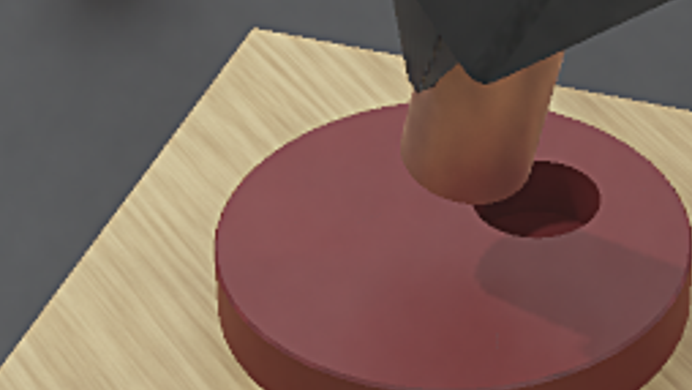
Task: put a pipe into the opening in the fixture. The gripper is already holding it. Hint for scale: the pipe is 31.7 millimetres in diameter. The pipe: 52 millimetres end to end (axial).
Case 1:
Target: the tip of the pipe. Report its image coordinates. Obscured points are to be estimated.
[466, 153]
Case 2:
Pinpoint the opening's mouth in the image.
[536, 198]
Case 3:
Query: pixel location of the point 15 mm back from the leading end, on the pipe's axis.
[477, 111]
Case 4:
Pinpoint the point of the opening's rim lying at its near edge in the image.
[537, 238]
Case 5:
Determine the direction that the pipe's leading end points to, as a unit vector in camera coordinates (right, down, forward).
[-0.20, 0.68, 0.71]
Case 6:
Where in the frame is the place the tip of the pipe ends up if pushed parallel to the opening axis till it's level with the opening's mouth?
[467, 240]
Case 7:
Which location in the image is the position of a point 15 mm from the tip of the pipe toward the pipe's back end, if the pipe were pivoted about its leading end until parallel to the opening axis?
[465, 101]
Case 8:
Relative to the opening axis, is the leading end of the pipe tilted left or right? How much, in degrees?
10 degrees left
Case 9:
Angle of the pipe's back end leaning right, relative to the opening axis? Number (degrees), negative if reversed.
10
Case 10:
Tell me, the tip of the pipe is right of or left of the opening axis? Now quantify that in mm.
17.0 mm left
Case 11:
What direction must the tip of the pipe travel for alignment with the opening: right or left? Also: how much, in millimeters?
17.0 mm right
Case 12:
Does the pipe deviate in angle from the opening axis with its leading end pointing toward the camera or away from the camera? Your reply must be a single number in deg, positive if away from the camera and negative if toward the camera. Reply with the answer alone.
12
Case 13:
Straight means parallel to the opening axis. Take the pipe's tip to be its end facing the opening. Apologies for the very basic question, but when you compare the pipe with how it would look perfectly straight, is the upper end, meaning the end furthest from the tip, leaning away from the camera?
No
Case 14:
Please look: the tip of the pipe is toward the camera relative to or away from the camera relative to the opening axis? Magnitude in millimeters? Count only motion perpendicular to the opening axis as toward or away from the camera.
16.7 mm toward
